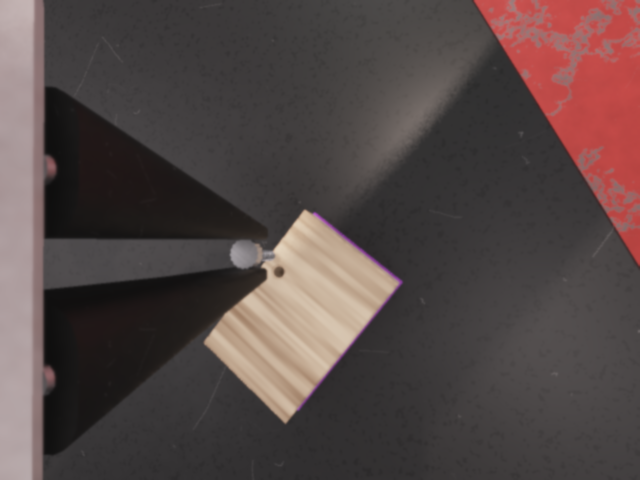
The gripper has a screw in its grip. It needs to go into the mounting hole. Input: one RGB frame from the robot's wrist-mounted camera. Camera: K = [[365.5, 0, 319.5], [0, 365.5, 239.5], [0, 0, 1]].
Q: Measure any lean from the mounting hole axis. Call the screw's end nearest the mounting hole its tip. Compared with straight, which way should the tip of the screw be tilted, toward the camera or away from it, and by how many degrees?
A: Toward the camera, 2°
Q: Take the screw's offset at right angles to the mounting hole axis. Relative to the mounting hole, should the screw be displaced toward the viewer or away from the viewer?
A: Toward the viewer
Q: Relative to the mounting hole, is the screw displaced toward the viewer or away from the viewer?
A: Away from the viewer
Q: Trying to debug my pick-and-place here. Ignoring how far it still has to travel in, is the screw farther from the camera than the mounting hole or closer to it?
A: Farther
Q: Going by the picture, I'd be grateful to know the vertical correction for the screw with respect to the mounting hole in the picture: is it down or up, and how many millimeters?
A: Down, 7.9 mm
